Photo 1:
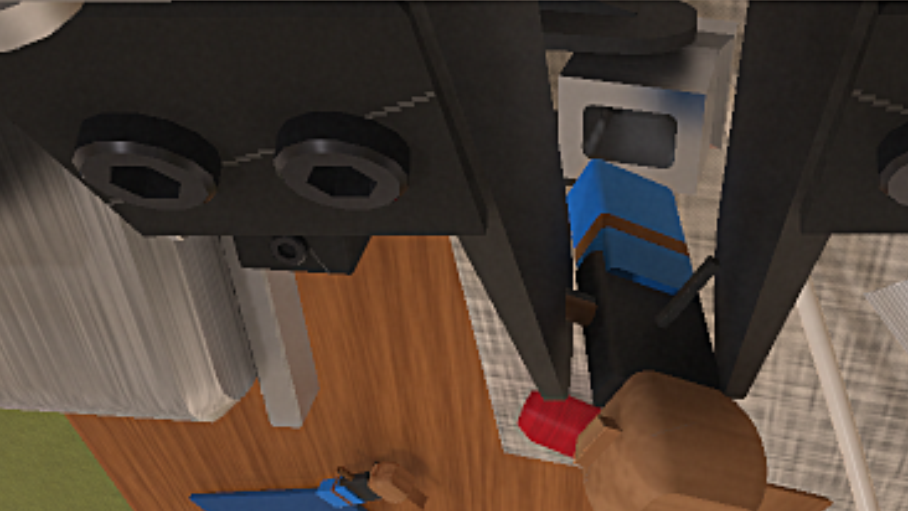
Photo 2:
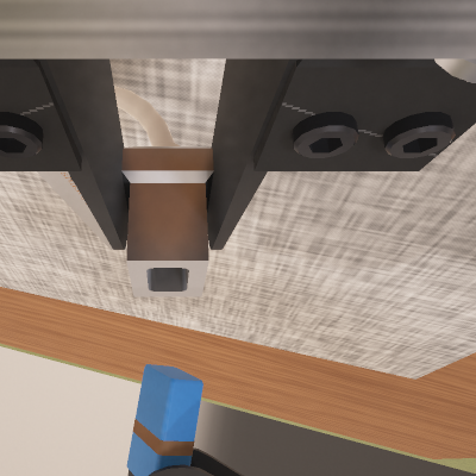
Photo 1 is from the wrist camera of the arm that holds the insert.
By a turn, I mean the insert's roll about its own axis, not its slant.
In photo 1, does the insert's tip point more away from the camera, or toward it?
Away
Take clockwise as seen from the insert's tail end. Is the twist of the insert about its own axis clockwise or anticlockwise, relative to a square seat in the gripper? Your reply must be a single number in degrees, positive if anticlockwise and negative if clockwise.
-32
